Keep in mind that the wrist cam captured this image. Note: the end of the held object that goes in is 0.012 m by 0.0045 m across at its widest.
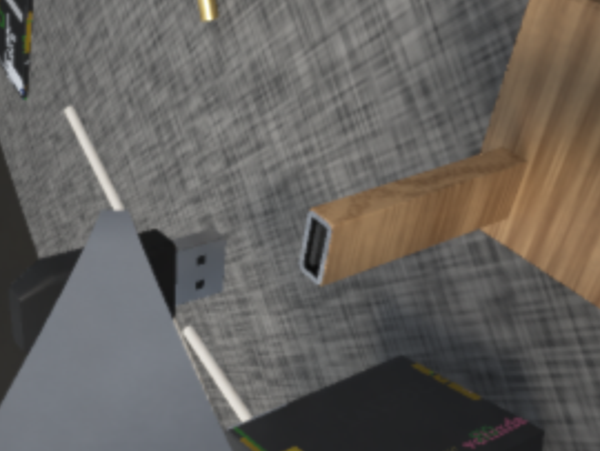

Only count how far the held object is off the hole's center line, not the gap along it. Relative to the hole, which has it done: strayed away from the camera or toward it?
away
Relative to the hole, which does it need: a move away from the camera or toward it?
toward
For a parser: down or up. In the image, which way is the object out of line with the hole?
up
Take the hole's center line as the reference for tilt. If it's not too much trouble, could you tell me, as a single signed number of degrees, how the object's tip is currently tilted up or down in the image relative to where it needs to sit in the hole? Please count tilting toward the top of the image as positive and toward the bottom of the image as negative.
-2°
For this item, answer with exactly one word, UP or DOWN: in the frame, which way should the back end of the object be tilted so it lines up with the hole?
DOWN
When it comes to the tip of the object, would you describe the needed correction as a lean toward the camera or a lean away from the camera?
Toward
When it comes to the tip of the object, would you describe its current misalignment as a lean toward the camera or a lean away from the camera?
Away
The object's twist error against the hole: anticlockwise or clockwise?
The twist error is anticlockwise.
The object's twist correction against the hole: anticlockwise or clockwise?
The twist correction is clockwise.
